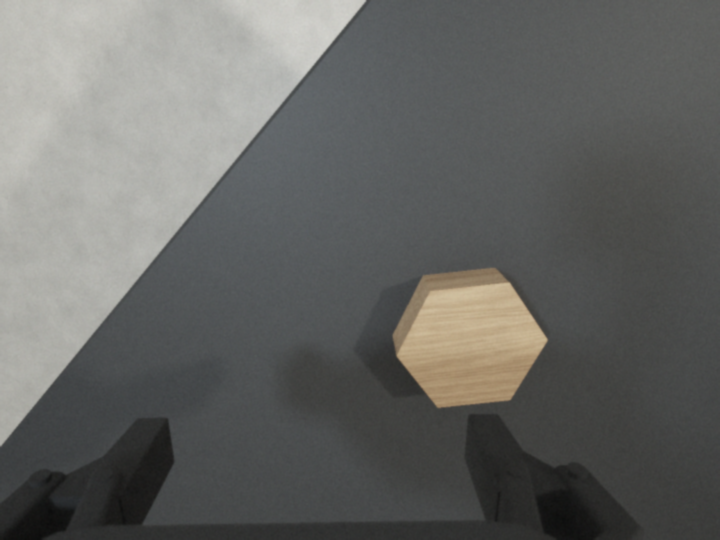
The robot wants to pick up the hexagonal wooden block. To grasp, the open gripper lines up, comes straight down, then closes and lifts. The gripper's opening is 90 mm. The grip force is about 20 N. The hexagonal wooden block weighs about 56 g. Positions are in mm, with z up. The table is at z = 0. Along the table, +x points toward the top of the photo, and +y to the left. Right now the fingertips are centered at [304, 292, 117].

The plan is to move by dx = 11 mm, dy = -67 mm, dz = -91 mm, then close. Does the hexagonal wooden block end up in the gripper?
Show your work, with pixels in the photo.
Open fingertips: [376, 296] and [560, 295]
Their height above the table: 26 mm
Way in: clear.
Between the pads: nothing. They close 3 mm short of it.
Answer: No.

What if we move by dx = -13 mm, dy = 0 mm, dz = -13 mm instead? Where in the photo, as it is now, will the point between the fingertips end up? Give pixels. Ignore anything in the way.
[323, 445]

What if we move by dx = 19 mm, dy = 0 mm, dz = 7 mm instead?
[316, 399]
